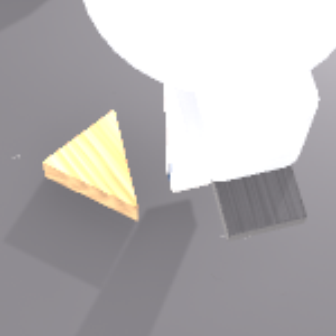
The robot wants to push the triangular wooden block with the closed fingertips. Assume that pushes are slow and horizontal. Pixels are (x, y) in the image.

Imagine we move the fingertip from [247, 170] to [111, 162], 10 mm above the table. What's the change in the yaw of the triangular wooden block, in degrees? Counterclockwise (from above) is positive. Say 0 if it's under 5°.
0
